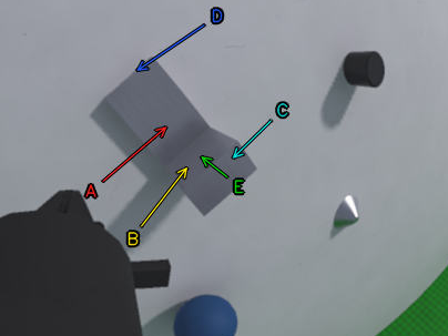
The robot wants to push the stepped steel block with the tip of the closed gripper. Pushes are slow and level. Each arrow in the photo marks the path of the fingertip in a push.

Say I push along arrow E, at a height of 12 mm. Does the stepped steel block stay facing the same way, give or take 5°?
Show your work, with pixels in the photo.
The push goes from [227, 176] to [202, 157].
In the photo, it goes mostly left.
The center of mass is at [189, 147]. Projected to the push's height, it's at [186, 144].
The push's line passes through the center of mass.
Pushing left, through the center of mass, slides it with almost no turn.
Answer: Yes
